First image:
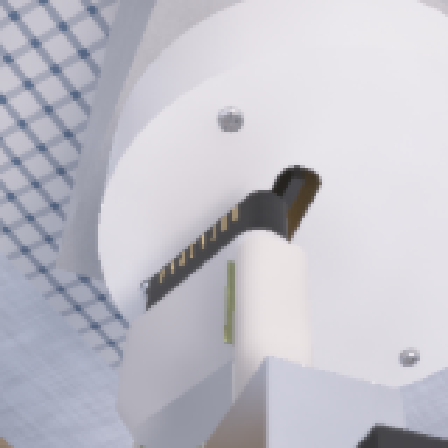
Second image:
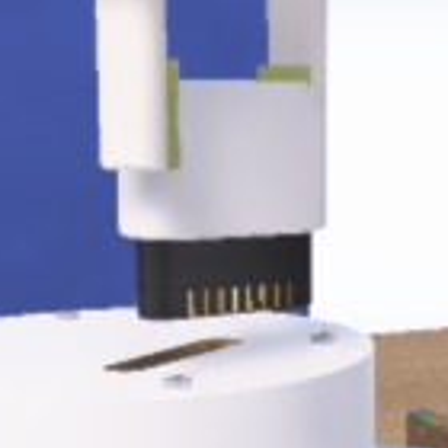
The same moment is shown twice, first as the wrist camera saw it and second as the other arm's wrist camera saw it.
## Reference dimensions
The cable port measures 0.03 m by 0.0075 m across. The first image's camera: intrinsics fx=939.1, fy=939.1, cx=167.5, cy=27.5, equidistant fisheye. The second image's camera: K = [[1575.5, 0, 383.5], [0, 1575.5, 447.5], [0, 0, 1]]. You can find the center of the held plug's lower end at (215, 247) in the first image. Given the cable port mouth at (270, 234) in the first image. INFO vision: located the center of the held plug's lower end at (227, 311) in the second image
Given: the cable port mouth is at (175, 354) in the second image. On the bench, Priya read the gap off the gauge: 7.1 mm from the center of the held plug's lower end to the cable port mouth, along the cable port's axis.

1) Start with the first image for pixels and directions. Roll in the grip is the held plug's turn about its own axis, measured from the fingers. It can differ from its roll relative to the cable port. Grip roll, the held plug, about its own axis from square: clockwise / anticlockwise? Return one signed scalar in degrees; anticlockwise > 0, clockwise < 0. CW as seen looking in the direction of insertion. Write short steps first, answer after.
Across its leading end, its midline runs from (198, 236) to (232, 258)
Square in the fingers, that would run from (194, 241) to (236, 254)
So it's rolled about 19° clockwise
So: -19
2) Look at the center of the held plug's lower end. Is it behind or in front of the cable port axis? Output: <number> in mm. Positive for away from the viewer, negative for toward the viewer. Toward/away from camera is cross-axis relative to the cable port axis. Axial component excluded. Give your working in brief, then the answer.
The first image: leading end at (215, 247), cable port at (270, 234)
The second image: leading end at (227, 311), cable port at (175, 354)
Let g be the gap along the axis, d the offset away from the first image's camera, and s the offset to the right in the first image
s ≈ -9.2 mm
In the first image it looks 1.6 mm out along the axis: 0.64 g + 0.77 d + 0.03 s = 1.6
In the second image it looks 6.0 mm out along the axis: 0.98 g + 0.18 d + 0.04 s = 6.0
Solving: g = 7.1 mm, d = -3.5 mm
So: -3.5
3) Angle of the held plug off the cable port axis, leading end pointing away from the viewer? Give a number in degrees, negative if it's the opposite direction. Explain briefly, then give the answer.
Leading end at (215, 247)
30 mm back along its center line: (208, 390)
If it were straight, that would be at (212, 386)
The difference has a component of 3.9 px away from the viewer
At about 4.69 px/mm, that's 3.9 / 4.69 = 0.8 mm
Its rear end leans asin(0.8 / 30) = 2° that way, so its leading end points toward the viewer
So: -2
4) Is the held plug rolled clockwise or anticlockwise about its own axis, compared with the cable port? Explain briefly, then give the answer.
Across its leading end, its midline runs from (198, 236) to (232, 258)
Matched to the cable port, that would run from (194, 241) to (236, 254)
So it's rolled about 20° clockwise
So: clockwise
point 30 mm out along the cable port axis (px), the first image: (277, 364)
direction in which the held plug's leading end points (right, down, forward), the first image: [0.07, -0.48, 0.88]
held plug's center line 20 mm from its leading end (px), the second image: (226, 175)
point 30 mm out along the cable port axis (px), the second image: (166, 154)
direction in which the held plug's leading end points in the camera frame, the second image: [-0.01, 0.98, 0.22]
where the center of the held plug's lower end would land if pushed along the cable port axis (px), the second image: (229, 358)
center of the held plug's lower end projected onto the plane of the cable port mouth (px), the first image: (216, 220)
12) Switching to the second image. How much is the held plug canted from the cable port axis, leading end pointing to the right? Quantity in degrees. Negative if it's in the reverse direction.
-1
